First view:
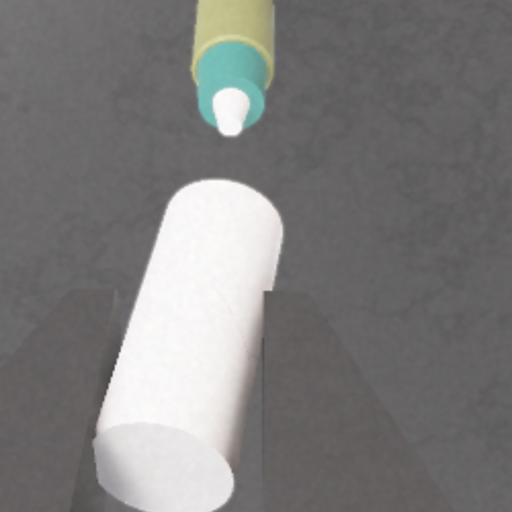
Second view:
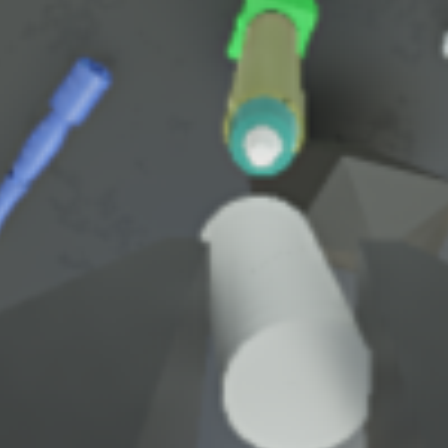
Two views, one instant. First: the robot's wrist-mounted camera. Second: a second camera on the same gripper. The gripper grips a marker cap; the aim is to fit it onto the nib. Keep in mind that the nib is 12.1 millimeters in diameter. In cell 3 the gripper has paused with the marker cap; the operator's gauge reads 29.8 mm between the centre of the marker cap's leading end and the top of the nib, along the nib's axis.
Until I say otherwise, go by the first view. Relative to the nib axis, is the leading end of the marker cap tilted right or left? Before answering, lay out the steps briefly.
Leading end at [224, 224]
30 mm back along its center line: [178, 398]
If it were straight, that would be at [216, 397]
The difference has a component of 37.8 px left
At about 8.76 px/mm, that's 37.8 / 8.76 = 4.3 mm
Its rear end leans asin(4.3 / 30) = 8° that way, so its leading end points right
So: Right
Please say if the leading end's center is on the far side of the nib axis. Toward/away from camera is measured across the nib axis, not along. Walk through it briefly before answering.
The first view: leading end at [224, 224], nib at [230, 126]
The second view: leading end at [256, 251], nib at [261, 155]
Let g be the gap along the axis, d the offset away from the first view's camera, and s the offset to the right in the first view
s ≈ -0.2 mm
In the first view it looks 13.4 mm out along the axis: 0.58 g + 0.81 d = 13.4
In the second view it looks 13.3 mm out along the axis: 0.29 g - 0.96 d + 0.03 s = 13.3
Solving: g = 29.9 mm, d = -4.8 mm
So: No
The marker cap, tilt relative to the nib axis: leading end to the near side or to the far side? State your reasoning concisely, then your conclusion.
If it were straight, the marker cap would be seen about 41° from end-on
It's seen about 43° from end-on
Its rear end leans 43 - 41 = 2° to the far side, so its leading end points to the near side
So: Near side
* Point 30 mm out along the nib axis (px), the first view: [224, 252]
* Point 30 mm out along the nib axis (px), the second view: [256, 219]
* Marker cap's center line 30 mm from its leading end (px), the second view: [287, 347]
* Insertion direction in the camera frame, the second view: [0.02, -0.36, 0.93]
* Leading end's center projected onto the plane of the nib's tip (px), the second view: [261, 184]
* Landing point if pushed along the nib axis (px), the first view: [229, 101]
